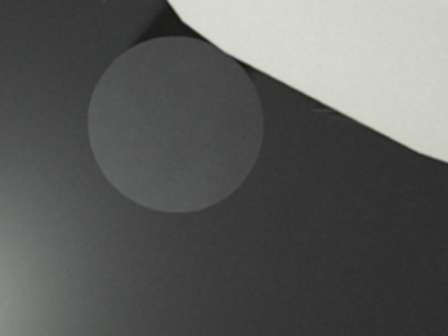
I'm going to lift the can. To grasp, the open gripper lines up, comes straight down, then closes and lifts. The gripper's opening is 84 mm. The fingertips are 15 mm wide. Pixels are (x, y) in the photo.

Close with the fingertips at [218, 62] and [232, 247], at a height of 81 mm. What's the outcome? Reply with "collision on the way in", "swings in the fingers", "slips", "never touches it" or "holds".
slips
